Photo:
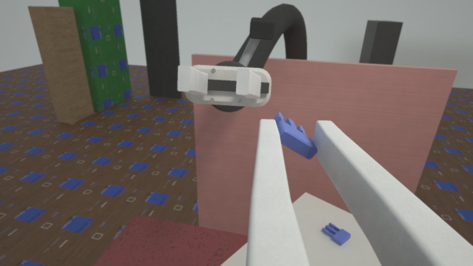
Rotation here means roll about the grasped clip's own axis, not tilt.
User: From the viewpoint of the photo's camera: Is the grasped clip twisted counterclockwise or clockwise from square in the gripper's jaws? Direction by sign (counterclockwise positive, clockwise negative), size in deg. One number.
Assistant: -32
